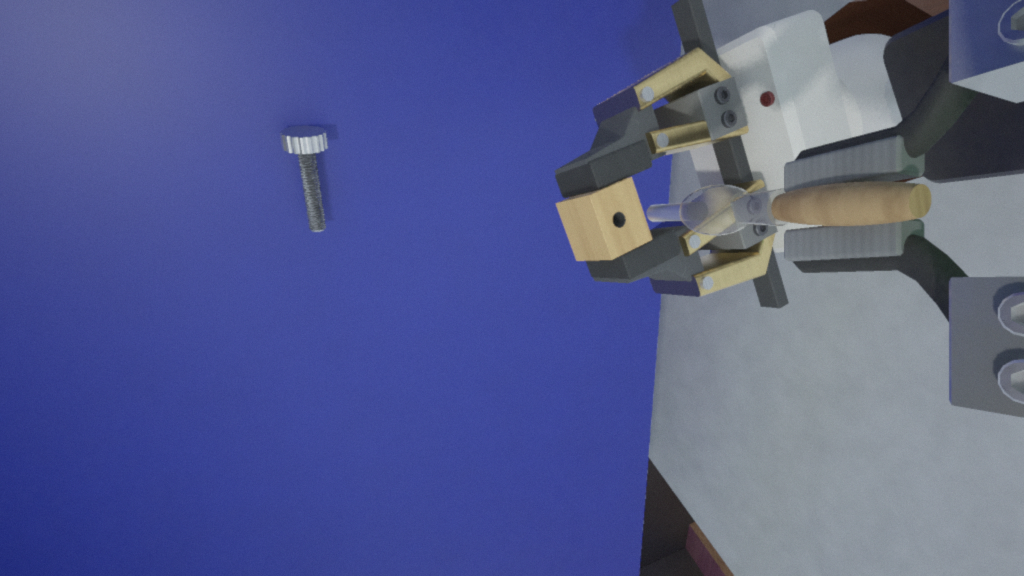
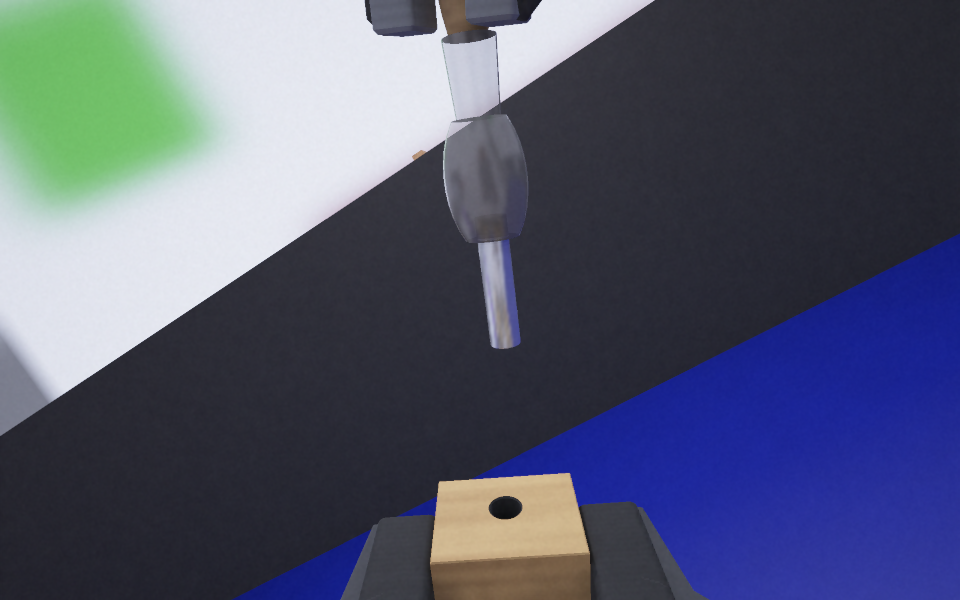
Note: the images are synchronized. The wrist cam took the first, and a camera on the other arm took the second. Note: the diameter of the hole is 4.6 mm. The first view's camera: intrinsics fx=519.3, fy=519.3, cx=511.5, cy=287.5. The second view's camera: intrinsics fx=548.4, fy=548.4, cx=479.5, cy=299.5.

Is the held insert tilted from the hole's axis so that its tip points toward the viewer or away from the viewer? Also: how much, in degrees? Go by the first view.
4 degrees away
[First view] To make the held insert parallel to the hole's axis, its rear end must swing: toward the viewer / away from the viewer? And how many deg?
4 degrees away
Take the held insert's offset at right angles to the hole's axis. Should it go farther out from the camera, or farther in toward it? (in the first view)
Farther out from the camera, 6.1 mm.
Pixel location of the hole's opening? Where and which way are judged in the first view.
(619, 219)
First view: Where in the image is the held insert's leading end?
(653, 213)
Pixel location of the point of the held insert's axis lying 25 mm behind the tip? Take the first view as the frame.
(721, 210)
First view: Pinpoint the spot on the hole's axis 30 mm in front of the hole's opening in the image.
(687, 209)
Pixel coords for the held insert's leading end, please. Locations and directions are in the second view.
(505, 343)
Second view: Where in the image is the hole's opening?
(505, 507)
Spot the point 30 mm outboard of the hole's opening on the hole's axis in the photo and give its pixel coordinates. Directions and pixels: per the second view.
(490, 319)
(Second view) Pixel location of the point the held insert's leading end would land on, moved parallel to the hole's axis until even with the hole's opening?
(515, 481)
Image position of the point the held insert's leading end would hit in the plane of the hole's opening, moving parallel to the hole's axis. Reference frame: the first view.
(602, 221)
